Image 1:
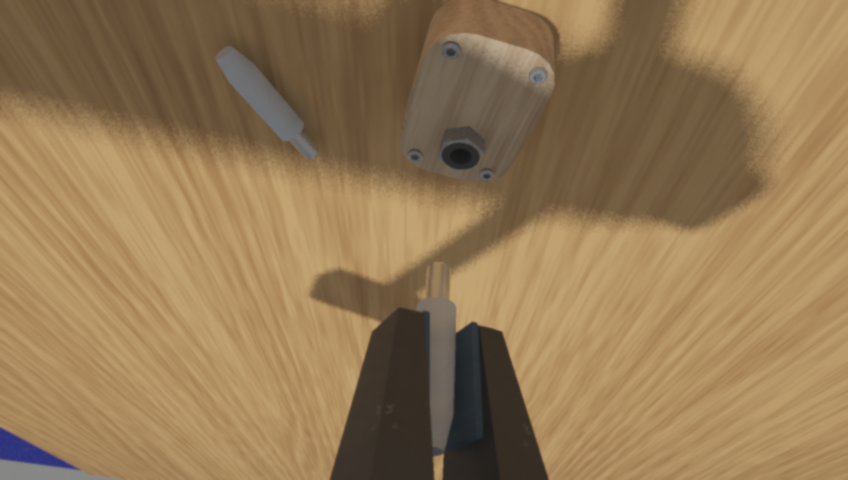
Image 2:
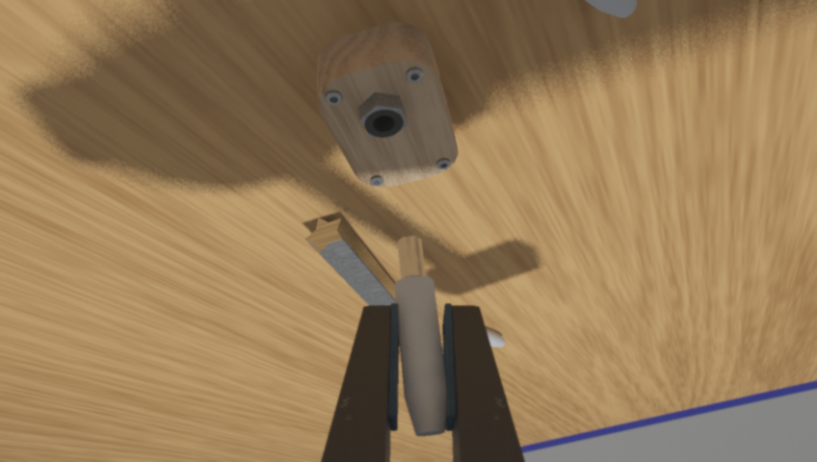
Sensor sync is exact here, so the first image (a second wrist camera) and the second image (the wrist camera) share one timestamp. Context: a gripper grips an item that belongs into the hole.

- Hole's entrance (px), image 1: (460, 156)
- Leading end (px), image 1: (439, 266)
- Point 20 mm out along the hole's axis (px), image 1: (454, 214)
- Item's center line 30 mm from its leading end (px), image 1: (432, 390)
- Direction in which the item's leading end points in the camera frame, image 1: [0.06, -0.77, 0.64]
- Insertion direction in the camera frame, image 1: [0.11, -0.80, 0.59]
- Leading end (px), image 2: (408, 238)
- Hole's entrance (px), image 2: (384, 123)
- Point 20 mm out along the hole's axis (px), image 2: (391, 183)
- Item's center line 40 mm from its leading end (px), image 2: (429, 424)
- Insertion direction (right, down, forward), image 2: [-0.13, -0.82, 0.55]
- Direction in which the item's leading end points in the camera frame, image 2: [-0.10, -0.87, 0.49]
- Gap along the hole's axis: 36.3 mm
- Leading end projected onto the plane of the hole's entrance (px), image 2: (392, 122)
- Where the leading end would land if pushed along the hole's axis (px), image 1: (453, 153)
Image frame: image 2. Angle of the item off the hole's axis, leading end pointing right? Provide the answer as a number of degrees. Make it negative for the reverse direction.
2
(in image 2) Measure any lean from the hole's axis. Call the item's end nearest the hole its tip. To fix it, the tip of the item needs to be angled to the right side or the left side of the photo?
It needs to be angled to the left side.
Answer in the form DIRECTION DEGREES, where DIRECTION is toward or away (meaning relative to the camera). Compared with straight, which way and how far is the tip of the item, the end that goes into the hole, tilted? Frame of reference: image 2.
toward 4
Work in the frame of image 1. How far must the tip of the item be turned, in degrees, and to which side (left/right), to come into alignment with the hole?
3 degrees, right
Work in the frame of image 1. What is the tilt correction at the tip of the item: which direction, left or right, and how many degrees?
Right, 3°
